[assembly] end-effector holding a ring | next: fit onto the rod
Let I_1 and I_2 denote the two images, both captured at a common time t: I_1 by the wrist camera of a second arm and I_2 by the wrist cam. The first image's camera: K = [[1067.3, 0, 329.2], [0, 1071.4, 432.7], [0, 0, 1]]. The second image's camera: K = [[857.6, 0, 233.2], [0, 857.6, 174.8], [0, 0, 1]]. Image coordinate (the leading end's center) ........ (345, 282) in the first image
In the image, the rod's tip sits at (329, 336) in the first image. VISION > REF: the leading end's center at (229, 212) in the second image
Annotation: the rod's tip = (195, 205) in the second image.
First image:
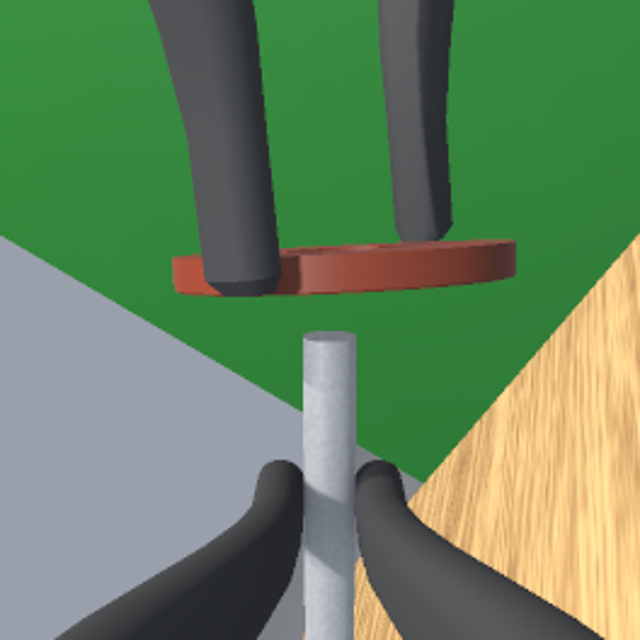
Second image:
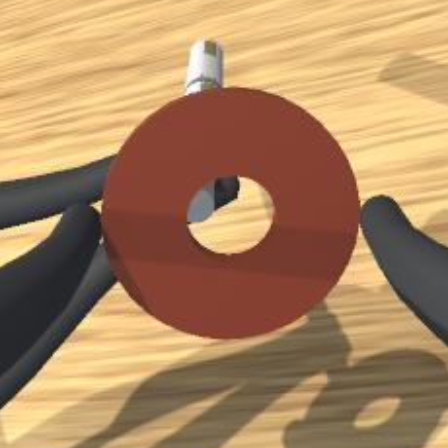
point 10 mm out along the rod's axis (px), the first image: (329, 262)
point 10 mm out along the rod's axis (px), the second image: (193, 226)
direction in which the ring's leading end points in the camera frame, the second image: [-0.09, -0.25, 0.96]
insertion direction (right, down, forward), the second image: [-0.01, -0.35, 0.94]
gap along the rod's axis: 6 mm
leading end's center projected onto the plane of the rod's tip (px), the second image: (229, 199)
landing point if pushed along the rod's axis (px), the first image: (344, 326)
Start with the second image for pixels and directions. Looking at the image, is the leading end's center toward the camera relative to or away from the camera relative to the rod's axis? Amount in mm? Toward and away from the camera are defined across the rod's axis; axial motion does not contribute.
toward, 1 mm
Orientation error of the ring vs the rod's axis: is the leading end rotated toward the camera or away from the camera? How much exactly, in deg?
away, 6 degrees
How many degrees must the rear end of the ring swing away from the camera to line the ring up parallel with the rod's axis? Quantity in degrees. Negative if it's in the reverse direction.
6
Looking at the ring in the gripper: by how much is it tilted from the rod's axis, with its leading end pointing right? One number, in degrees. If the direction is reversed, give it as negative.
-4
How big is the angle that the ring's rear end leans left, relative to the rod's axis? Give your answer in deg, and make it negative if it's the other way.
-4
